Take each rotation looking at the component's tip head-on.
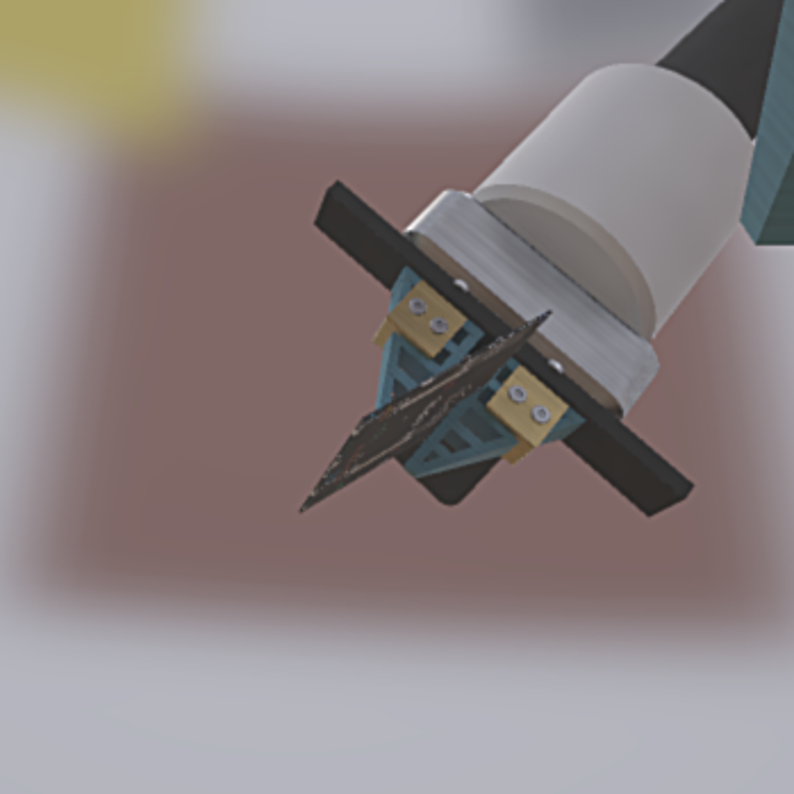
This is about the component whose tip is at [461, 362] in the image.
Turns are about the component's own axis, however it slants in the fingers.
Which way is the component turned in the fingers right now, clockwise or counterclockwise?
clockwise
